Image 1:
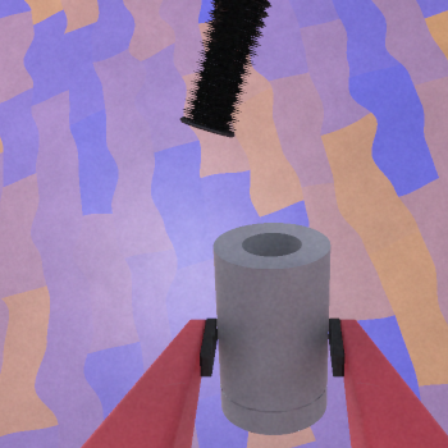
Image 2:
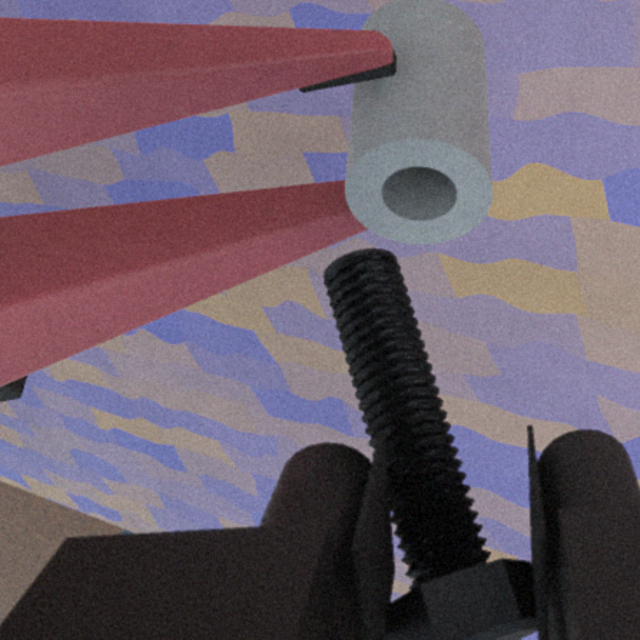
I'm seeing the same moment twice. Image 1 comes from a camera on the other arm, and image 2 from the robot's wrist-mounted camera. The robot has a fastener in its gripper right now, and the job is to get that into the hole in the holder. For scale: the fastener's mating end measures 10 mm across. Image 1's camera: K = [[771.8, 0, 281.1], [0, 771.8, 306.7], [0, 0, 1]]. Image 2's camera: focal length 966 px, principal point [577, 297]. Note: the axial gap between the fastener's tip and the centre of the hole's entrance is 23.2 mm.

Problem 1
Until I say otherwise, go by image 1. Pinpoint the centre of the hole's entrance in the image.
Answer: [271, 244]

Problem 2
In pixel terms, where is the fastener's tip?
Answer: [207, 129]

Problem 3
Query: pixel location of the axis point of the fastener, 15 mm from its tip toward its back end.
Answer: [231, 40]

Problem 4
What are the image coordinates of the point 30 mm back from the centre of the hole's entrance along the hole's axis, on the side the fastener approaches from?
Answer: [269, 82]

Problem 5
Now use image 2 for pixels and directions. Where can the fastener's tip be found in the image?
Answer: [360, 267]

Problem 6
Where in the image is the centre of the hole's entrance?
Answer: [419, 194]

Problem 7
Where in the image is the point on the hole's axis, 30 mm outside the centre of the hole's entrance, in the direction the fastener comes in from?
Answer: [416, 351]

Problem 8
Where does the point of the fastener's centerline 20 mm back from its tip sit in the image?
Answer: [402, 407]

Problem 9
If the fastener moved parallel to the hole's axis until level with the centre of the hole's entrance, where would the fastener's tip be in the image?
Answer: [368, 147]

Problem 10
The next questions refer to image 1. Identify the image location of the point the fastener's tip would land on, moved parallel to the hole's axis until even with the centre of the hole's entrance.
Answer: [213, 254]

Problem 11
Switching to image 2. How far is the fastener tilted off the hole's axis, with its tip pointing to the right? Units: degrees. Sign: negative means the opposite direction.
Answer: -17

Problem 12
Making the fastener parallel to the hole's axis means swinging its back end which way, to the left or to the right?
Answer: left

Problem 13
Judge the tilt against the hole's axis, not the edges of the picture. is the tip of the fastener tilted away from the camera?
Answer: no

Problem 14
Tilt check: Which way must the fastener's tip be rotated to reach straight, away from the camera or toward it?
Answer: The tip must be rotated 13° away from the camera.

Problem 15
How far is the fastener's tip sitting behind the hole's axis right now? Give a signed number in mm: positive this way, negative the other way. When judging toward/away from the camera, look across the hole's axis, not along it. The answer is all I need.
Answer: -9

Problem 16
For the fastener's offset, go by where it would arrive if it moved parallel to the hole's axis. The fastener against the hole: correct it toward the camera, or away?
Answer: away
